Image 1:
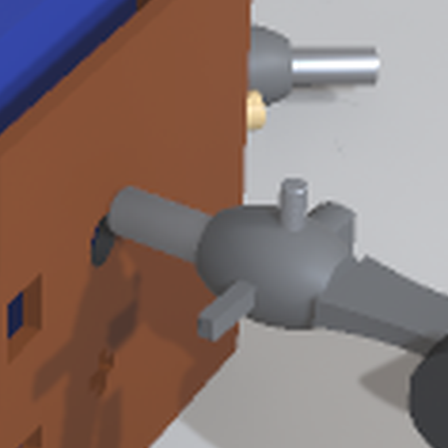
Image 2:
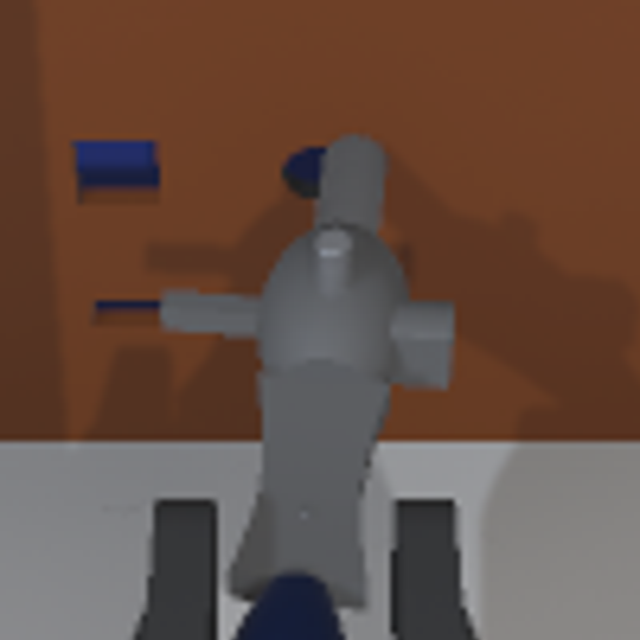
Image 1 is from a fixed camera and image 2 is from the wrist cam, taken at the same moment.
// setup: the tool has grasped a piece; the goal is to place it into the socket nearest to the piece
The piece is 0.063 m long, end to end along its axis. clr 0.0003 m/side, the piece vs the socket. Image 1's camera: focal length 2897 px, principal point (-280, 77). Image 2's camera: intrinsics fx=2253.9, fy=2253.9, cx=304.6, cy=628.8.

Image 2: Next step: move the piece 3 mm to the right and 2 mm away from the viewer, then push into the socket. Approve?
No. That move goes the wrong way. Swing the piece's rear end 6° to the right, pivoting on its tip. Shift the piece 3 mm to the left and 2 mm away from the viewer. Then slide it straight in.
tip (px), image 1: (121, 209)
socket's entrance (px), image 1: (103, 239)
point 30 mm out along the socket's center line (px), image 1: (392, 324)
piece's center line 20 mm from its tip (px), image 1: (300, 275)
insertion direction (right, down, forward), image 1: [-0.82, -0.24, 0.51]
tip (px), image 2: (356, 158)
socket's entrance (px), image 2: (317, 173)
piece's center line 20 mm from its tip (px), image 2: (330, 347)
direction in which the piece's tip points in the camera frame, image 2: [0.11, -0.81, 0.58]
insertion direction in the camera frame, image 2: [0.00, -0.81, 0.58]
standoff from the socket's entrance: 0 mm
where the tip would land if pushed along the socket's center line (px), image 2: (356, 154)
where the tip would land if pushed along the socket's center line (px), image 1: (118, 208)
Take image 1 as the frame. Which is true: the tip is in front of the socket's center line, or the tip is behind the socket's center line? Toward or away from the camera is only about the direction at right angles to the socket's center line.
behind
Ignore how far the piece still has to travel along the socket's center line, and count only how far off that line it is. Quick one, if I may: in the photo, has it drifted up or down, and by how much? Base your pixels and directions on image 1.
Up, 3 mm
